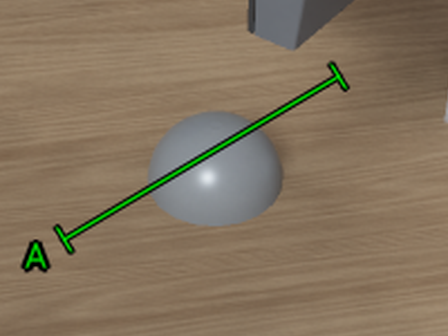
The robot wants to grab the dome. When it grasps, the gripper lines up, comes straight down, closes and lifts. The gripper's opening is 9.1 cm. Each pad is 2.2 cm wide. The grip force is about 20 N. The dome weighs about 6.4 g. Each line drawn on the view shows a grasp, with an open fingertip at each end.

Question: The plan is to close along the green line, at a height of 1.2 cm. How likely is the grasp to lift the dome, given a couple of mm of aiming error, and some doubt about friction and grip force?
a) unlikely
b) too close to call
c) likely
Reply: a
